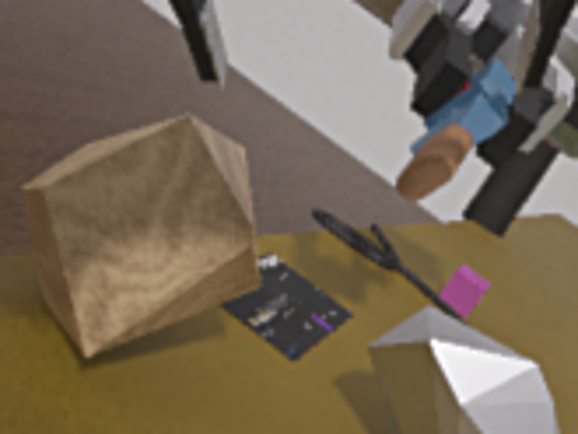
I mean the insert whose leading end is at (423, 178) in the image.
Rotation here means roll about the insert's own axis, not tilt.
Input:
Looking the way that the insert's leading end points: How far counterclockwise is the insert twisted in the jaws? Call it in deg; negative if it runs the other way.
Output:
13
